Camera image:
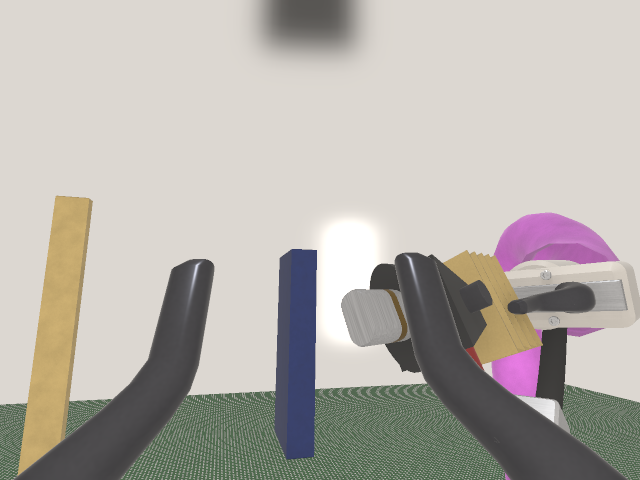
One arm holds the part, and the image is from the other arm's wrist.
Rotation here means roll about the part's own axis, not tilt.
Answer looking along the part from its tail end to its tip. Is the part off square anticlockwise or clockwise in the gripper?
clockwise

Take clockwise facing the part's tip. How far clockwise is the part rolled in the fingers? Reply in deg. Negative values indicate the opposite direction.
-20

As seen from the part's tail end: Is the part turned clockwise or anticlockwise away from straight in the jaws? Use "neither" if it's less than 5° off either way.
clockwise
